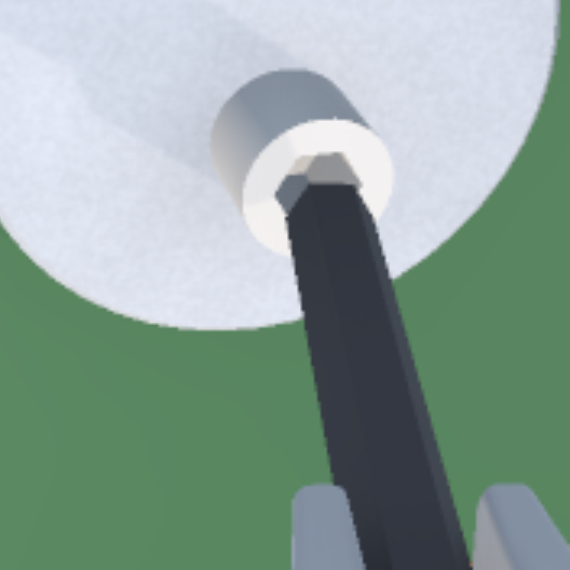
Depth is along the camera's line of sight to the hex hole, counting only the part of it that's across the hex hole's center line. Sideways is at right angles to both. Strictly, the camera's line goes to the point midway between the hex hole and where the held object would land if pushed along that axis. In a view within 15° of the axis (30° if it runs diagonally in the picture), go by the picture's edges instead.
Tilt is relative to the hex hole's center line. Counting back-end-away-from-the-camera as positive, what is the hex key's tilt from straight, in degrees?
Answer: -10 degrees
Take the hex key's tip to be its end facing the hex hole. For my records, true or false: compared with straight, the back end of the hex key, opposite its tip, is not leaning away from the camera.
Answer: True
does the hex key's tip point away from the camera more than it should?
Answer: yes
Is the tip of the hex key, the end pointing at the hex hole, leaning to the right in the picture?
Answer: Yes
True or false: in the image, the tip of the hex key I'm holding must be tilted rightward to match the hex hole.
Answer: False
